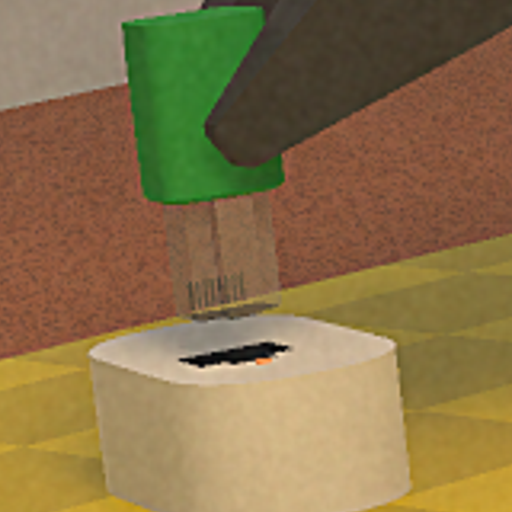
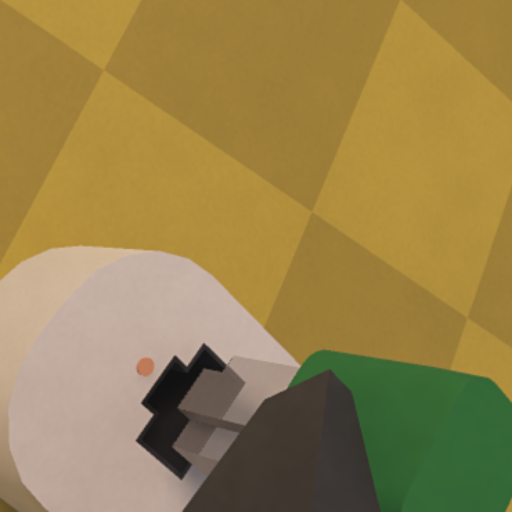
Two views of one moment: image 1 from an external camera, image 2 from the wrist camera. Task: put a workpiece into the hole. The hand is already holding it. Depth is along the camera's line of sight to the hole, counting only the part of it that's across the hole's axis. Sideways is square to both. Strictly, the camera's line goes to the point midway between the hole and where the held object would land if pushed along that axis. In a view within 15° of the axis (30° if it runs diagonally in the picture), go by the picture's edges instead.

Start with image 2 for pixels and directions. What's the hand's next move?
It's lined up and straight, so slide it straight in.
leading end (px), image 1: [229, 312]
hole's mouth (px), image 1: [235, 354]
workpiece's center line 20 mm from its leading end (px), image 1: [209, 152]
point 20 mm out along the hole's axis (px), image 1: [215, 196]
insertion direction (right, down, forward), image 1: [0.10, 0.96, 0.28]
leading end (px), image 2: [220, 416]
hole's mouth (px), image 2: [192, 410]
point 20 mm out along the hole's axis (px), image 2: [305, 438]
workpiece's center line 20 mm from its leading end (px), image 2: [340, 447]
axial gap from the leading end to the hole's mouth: 5 mm
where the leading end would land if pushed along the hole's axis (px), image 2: [193, 409]
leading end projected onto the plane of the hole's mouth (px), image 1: [234, 354]
